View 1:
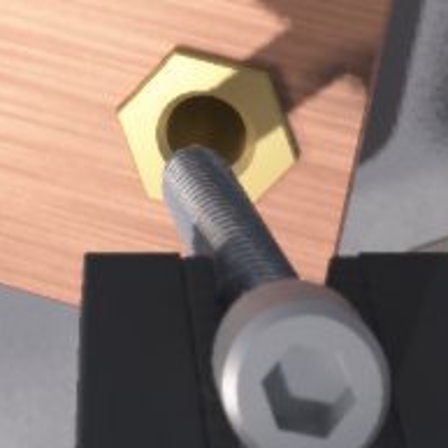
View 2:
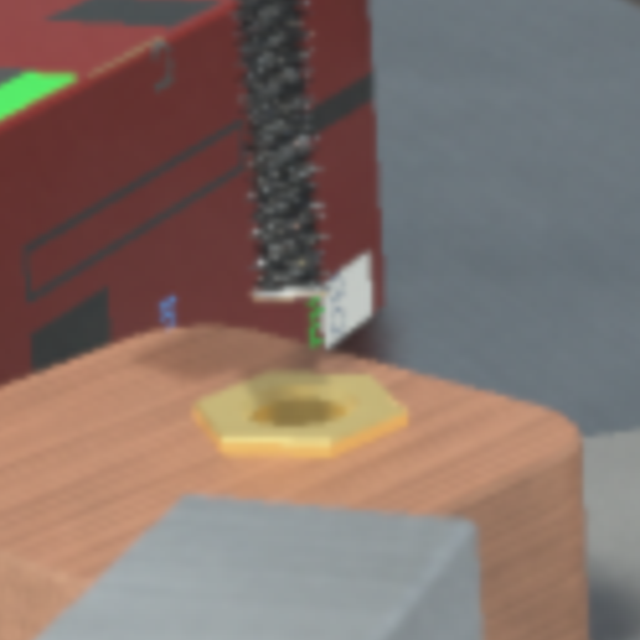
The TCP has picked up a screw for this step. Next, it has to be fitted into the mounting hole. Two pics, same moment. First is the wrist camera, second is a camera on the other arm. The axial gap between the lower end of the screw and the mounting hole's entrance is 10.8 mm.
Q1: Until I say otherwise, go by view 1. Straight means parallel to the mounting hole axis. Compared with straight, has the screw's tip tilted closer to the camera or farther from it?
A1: Farther from the camera.

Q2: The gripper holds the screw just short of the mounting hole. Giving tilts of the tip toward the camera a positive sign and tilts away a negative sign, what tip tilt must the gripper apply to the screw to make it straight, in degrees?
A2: +13.0°
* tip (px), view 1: (196, 181)
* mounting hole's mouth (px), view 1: (205, 138)
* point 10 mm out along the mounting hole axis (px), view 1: (197, 177)
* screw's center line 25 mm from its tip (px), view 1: (238, 260)
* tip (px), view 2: (291, 297)
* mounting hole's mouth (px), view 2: (298, 404)
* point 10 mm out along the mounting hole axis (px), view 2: (292, 305)
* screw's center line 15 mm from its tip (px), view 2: (279, 138)
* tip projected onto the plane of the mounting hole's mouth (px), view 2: (298, 405)
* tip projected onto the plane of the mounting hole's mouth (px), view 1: (204, 138)

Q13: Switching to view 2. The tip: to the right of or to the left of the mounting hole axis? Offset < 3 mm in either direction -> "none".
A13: none
